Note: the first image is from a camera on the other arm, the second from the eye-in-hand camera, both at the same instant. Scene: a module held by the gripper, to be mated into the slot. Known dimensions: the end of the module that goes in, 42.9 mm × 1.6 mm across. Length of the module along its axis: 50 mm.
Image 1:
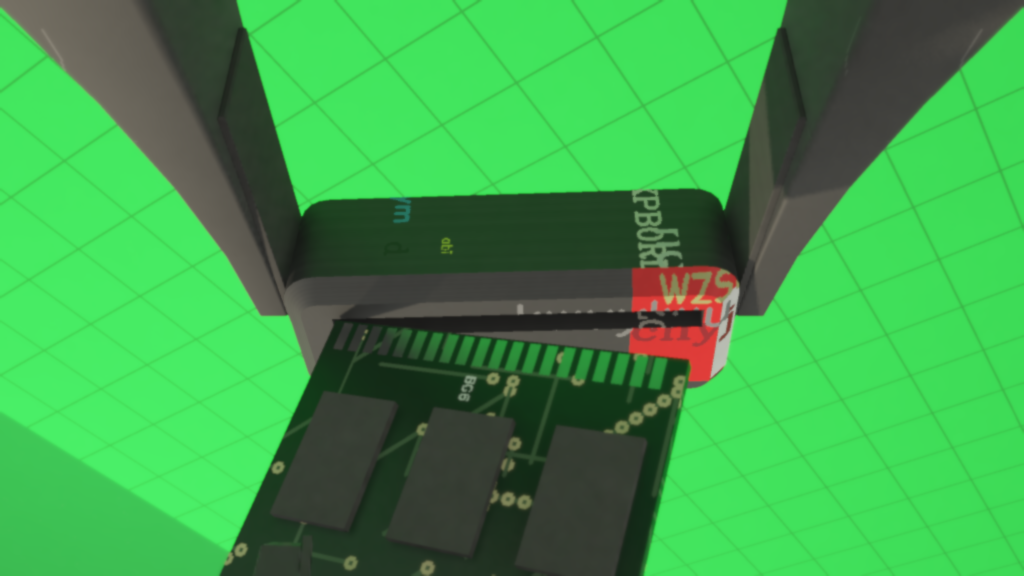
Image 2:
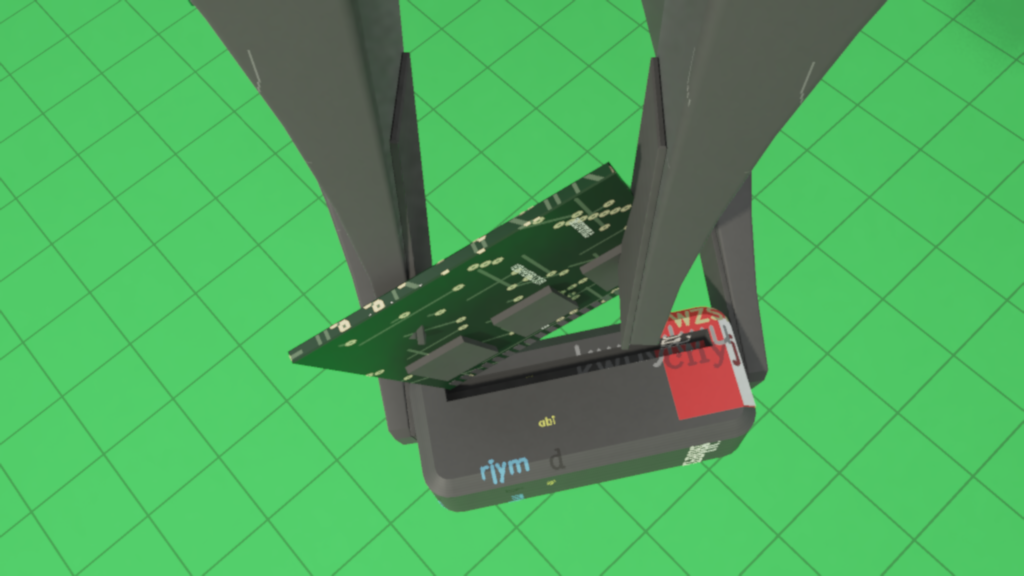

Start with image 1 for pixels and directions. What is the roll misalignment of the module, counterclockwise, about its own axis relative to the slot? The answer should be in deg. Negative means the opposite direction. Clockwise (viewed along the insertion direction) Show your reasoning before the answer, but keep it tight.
Across its leading end, its midline runs from (340, 322) to (688, 361)
Matched to the slot, that would run from (327, 301) to (689, 384)
So it's rolled about 13° counterclockwise
Answer: +13

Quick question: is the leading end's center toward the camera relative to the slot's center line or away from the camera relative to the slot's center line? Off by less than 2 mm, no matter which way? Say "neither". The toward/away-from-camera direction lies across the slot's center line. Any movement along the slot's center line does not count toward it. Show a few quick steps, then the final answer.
Image 1: leading end at (501, 340), slot at (517, 323)
Image 2: leading end at (561, 322), slot at (578, 364)
Let g be the gap along the axis, d the offset away from image 1's camera, and s the offset to the right in image 1
s ≈ -1.9 mm
In image 1 it looks 2.0 mm out along the axis: 0.76 g + 0.65 d + 0.01 s = 2.0
In image 2 it looks 6.7 mm out along the axis: 0.31 g - 0.94 d + 0.16 s = 6.7
Solving: g = 7.0 mm, d = -5.1 mm
Answer: Toward

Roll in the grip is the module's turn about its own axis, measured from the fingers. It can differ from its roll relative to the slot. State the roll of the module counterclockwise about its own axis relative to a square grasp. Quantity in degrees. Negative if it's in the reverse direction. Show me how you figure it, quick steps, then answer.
Across its leading end, its midline runs from (340, 322) to (688, 361)
Square in the fingers, that would run from (322, 276) to (679, 405)
So it's rolled about 28° counterclockwise
Answer: +28

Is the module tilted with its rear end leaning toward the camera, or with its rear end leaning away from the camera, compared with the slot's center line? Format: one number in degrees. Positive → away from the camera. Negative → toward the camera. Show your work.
If it were straight, the module would be seen about 51° from end-on
It's seen about 63° from end-on
Its rear end leans 63 - 51 = 12° away from the camera, so its leading end points toward the camera
Answer: +12

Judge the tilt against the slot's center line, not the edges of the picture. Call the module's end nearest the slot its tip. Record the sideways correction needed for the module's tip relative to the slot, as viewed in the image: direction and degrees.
Left, 16°
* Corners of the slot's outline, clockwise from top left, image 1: (331, 319), (704, 309), (702, 326), (336, 336)
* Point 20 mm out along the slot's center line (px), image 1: (516, 466)
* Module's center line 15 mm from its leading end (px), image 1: (458, 462)
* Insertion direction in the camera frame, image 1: [0.01, -0.74, 0.67]
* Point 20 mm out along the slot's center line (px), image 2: (578, 321)
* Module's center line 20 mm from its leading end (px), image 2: (523, 304)
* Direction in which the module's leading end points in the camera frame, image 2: [0.31, 0.16, 0.94]
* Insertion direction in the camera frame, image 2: [0.06, 0.39, 0.92]
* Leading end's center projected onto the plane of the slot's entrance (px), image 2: (561, 337)
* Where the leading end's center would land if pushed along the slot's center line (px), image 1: (501, 294)

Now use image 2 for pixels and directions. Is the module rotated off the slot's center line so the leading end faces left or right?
Right

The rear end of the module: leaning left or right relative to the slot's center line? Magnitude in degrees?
Left, 15 deg
